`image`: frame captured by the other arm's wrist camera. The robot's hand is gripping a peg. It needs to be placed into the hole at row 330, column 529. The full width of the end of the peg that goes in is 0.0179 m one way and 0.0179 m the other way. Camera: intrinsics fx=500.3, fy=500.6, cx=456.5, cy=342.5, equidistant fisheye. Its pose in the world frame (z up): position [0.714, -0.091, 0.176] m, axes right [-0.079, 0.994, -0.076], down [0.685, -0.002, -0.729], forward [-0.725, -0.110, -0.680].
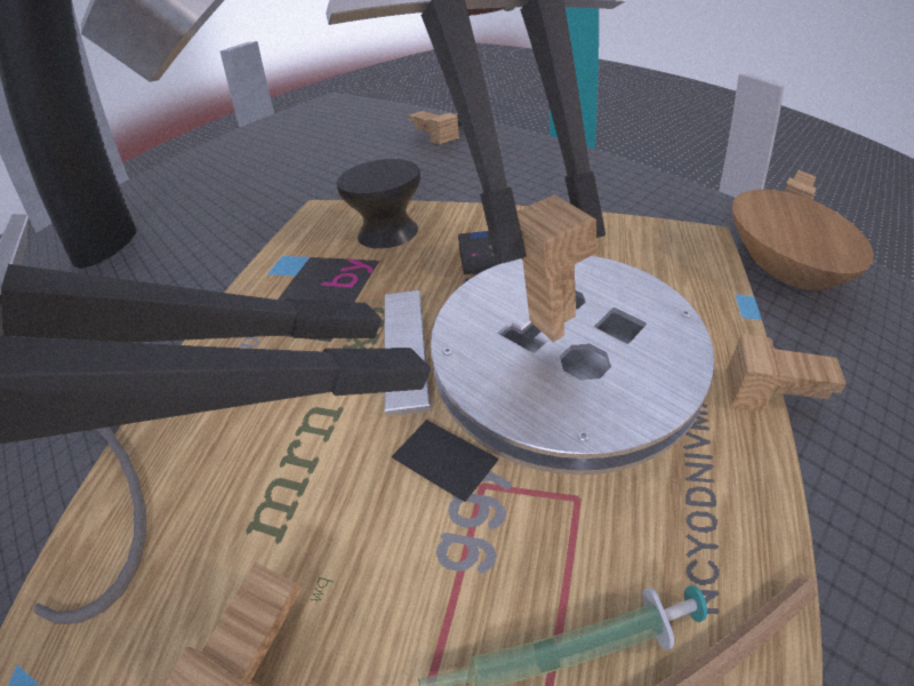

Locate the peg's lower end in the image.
(556, 322)
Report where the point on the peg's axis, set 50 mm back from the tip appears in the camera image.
(550, 229)
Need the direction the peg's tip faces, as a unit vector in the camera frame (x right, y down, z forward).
[0.18, 0.68, 0.71]
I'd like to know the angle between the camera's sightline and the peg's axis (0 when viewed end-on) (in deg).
45°
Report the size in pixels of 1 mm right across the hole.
2.1
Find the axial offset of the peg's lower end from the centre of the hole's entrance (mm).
12.3 mm
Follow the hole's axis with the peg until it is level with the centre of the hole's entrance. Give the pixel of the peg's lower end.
(555, 342)
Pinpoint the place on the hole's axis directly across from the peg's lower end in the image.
(530, 311)
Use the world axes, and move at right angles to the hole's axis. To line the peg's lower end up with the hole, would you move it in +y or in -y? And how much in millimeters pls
-y, 11.9 mm
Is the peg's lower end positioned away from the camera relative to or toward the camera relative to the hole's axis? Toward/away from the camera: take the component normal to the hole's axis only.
Toward
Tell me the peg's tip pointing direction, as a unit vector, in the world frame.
[-0.06, 0.10, -0.99]
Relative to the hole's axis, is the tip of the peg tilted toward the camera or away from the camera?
Away
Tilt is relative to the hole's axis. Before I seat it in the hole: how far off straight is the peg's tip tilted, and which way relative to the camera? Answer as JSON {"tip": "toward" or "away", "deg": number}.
{"tip": "away", "deg": 4}
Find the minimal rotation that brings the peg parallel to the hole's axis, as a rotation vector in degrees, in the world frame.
[-6, -4, 0]
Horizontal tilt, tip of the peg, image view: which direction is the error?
Right
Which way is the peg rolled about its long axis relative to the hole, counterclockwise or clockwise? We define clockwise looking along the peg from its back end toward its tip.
Clockwise
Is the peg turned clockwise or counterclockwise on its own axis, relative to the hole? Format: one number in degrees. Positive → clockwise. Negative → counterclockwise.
+17
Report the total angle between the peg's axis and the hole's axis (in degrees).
7°
